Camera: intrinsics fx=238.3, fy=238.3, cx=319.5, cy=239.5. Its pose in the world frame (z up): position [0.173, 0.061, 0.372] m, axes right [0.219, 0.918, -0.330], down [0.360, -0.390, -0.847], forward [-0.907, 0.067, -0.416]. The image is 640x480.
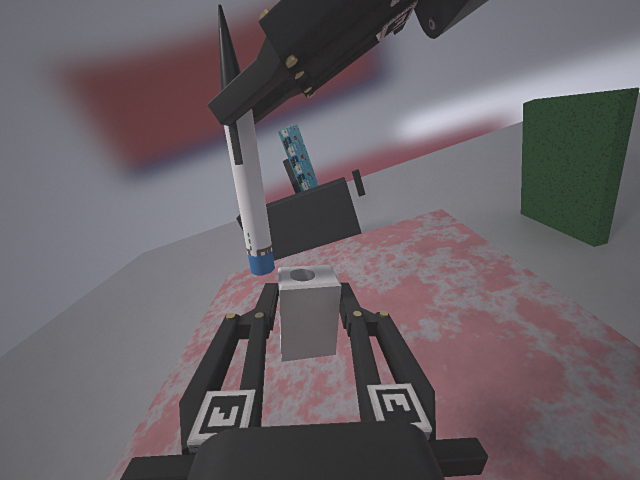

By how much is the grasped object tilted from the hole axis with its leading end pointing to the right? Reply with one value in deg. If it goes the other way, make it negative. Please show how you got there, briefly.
Leading end at [263, 270]
50 mm back along its center line: [250, 190]
If it were straight, that would be at [259, 190]
The difference has a component of 9.4 px to the left
At about 1.86 px/mm, that's 9.4 / 1.86 = 5.1 mm
Its back end leans asin(5.1 / 50) = 6° that way, so its leading end points to the right
So: 6

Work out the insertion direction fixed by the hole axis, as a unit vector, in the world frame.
[0.00, -0.38, -0.93]

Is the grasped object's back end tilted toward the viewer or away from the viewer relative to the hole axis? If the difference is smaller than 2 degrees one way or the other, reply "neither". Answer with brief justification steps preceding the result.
If it were straight, the grasped object would be seen about 62° from end-on
It's seen about 65° from end-on
Its back end leans 65 - 62 = 3° away from the viewer, so its leading end points toward the viewer
So: Away

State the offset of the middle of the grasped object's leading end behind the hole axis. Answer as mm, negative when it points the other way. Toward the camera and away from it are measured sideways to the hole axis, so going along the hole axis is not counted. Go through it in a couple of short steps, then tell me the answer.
Leading end at [263, 270], hole at [302, 274]
Gap along the axis ≈ 4.4 mm
Pushed straight in, it lands at [263, 276]
Its miss has a component of 1.0 px toward the viewer
Scale that way ≈ 0.78 px/mm
Offset = 1.0 / 0.78 = 1.3 mm
So: -1.3

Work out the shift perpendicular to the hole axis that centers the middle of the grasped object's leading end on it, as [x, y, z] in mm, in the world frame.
[0.5, 23.0, -9.3]

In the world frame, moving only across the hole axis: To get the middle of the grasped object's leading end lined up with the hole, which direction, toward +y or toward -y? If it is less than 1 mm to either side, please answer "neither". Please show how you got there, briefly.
Move to the right ≈ 24.8 mm, along [0.07, 0.92, -0.37]
Move away from the viewer ≈ 1.3 mm, along [-1.00, 0.06, -0.03]
y: 24.8 × 0.92 + 1.3 × 0.06 = 22.9 mm
So: +y

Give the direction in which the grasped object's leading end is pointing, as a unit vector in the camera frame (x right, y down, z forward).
[0.07, 0.94, 0.33]

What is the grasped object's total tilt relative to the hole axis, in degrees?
6 degrees
